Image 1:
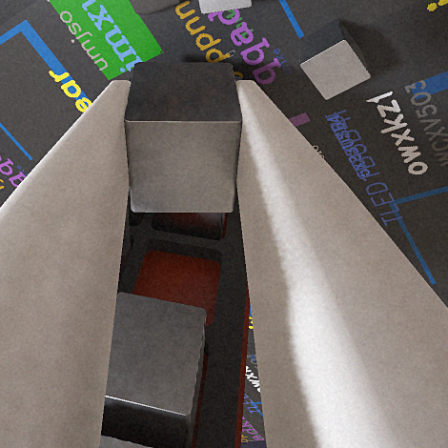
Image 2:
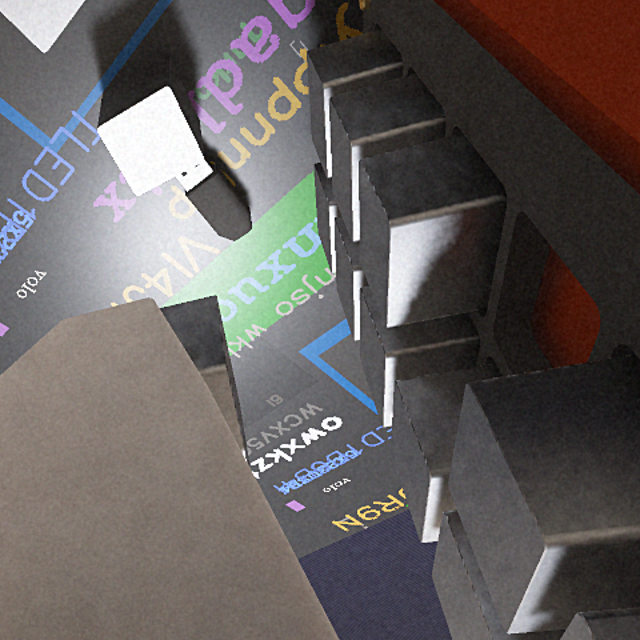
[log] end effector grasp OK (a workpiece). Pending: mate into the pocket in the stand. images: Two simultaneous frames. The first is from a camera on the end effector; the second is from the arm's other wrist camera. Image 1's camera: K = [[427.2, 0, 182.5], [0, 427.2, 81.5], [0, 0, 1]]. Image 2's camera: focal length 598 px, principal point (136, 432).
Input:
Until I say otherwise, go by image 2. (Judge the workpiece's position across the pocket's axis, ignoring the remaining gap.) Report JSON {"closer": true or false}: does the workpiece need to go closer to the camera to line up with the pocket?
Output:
{"closer": false}
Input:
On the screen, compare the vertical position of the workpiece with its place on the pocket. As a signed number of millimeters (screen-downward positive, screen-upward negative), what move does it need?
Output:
-1 mm
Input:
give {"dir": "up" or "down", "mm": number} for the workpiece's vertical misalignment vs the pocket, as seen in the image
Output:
{"dir": "down", "mm": 1}
